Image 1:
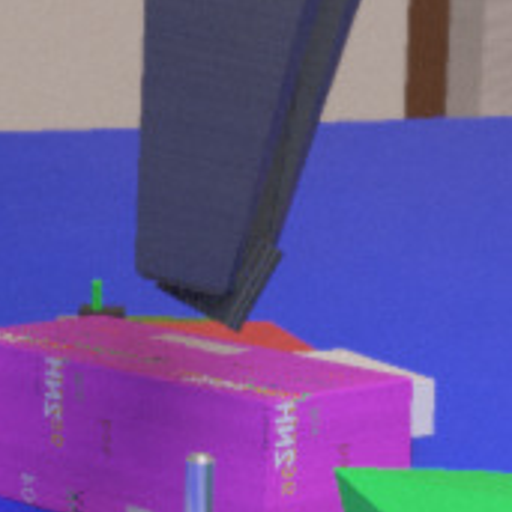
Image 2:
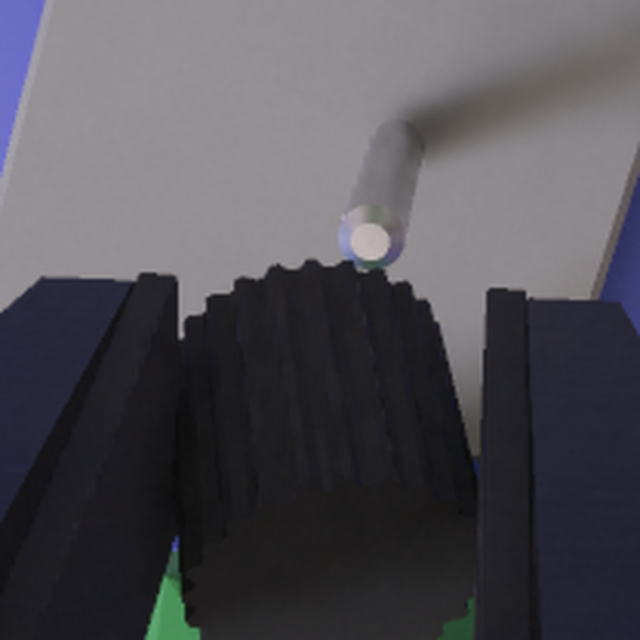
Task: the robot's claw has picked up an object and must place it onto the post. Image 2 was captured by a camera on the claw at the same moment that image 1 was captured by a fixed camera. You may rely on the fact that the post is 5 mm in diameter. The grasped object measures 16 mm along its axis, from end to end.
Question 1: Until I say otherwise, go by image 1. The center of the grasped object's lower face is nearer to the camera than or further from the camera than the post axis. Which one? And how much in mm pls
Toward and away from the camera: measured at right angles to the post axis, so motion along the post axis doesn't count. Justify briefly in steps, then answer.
Image 1: leading end at (197, 309), post at (200, 454)
Image 2: leading end at (306, 359), post at (370, 241)
Let g be the gap along the axis, d the offset away from image 1's camera, and s the offset to the right in image 1
s ≈ -1.2 mm
In image 1 it looks 24.3 mm out along the axis: 0.98 g + 0.21 d = 24.3
In image 2 it looks -1.8 mm across the axis (right is positive): 0.89 d + 0.46 s = -1.8
Solving: g = 25.1 mm, d = -1.4 mm
Answer: 1.4 mm nearer
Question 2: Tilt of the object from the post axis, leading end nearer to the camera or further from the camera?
Nearer
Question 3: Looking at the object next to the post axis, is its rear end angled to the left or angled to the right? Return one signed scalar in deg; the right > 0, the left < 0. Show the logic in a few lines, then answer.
Leading end at (197, 309)
10 mm back along its center line: (226, 257)
If it were straight, that would be at (198, 251)
The difference has a component of 28.1 px to the right
At about 5.99 px/mm, that's 28.1 / 5.99 = 4.7 mm
Its rear end leans asin(4.7 / 10) = 28° that way, so its leading end points to the left
Answer: 28
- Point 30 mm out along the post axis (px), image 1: (204, 280)
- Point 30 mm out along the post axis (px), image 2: (325, 405)
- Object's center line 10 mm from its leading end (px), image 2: (327, 496)
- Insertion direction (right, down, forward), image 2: [0.04, -0.16, 0.99]
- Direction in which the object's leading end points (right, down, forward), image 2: [-0.18, -0.57, 0.80]
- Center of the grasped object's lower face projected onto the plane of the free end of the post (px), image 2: (347, 230)
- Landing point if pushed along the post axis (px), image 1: (193, 455)
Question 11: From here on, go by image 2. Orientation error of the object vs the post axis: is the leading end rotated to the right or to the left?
Left
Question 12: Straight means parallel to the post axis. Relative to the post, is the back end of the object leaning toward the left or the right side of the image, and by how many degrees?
Toward the right side, 19 degrees
